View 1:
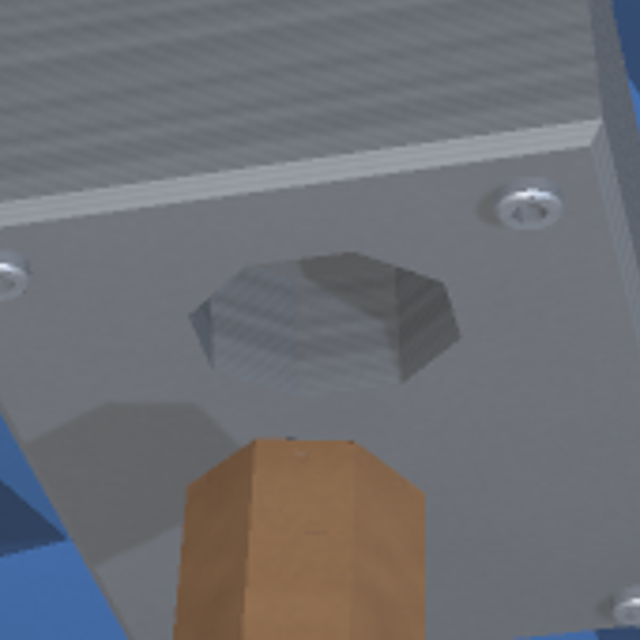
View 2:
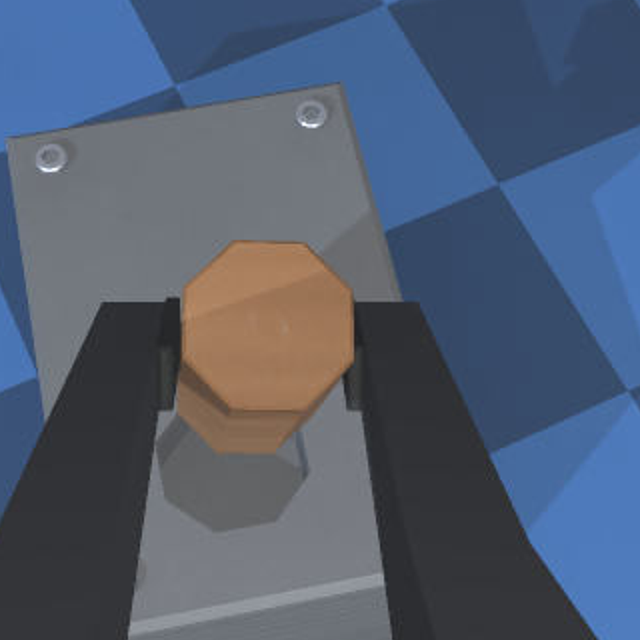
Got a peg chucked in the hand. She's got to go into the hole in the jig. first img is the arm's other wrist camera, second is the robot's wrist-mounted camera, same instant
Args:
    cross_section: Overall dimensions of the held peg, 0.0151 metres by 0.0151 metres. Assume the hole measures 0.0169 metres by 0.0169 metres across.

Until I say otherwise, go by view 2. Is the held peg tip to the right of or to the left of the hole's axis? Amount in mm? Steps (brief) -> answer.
Leading end at (245, 384), hole at (232, 457)
Gap along the axis ≈ 11.4 mm
Pushed straight in, it lands at (246, 423)
Its miss has a component of 15.6 px to the right
Scale that way ≈ 8.61 px/mm
Offset = 15.6 / 8.61 = 1.8 mm
=> right, 1.8 mm
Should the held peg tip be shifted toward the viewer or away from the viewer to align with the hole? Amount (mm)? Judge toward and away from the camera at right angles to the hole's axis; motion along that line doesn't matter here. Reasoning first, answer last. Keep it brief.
View 2: leading end at (245, 384), hole at (232, 457)
View 1: leading end at (306, 520), hole at (325, 326)
Let g be the gap along the axis, d the offset away from view 2's camera, and s the offset to the right in view 2
s ≈ 1.8 mm
In view 2 it looks 7.8 mm out along the axis: 0.35 g + 0.94 d - 0.01 s = 7.8
In view 1 it looks 11.9 mm out along the axis: 0.86 g + 0.51 d + 0.01 s = 11.9
Solving: g = 11.4 mm, d = 4.1 mm
=> toward, 4.1 mm
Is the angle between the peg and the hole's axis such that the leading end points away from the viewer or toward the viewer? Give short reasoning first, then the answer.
Leading end at (245, 384)
30 mm back along its center line: (263, 335)
If it were straight, that would be at (243, 258)
The difference has a component of 73.3 px toward the viewer
At about 9.72 px/mm, that's 73.3 / 9.72 = 7.5 mm
Its back end leans asin(7.5 / 30) = 14° that way, so its leading end points away from the viewer
=> away
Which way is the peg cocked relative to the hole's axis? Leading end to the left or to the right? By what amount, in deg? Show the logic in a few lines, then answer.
Leading end at (245, 384)
30 mm back along its center line: (263, 335)
If it were straight, that would be at (243, 258)
The difference has a component of 17.9 px to the right
At about 10.84 px/mm, that's 17.9 / 10.84 = 1.7 mm
Its back end leans asin(1.7 / 30) = 3° that way, so its leading end points to the left
=> left, 3°
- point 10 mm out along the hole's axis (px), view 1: (331, 467)
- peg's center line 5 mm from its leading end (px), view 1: (303, 582)
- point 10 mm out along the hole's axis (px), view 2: (230, 425)
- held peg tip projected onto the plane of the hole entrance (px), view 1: (301, 360)
